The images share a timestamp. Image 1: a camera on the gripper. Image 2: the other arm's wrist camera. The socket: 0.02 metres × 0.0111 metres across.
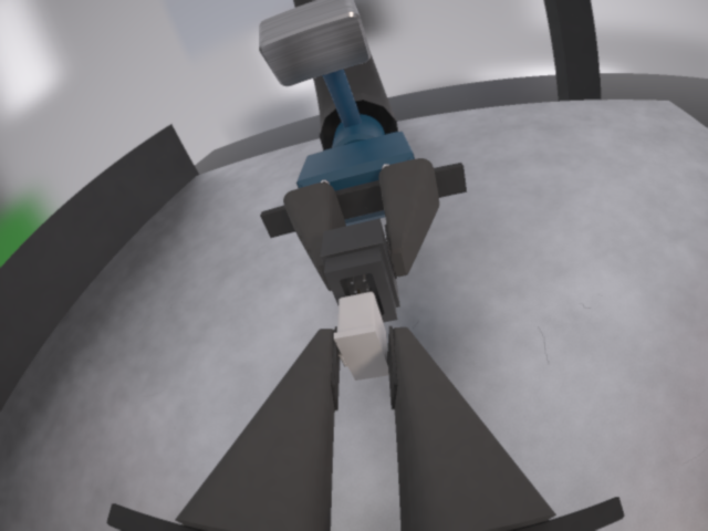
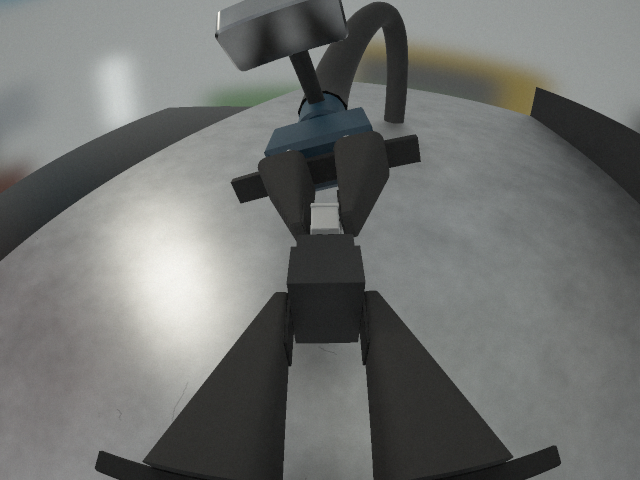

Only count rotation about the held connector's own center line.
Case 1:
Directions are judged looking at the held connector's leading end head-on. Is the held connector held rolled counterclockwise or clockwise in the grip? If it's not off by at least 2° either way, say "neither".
Clockwise
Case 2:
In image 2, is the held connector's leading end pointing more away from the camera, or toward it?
Toward
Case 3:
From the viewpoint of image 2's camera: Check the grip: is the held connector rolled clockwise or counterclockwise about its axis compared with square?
Clockwise
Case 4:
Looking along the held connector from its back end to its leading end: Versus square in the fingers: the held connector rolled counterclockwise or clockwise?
Counterclockwise
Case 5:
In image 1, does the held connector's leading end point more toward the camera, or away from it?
Away
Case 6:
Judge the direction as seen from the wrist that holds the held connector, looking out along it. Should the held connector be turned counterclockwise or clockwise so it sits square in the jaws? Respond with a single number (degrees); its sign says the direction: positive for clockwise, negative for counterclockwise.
+14
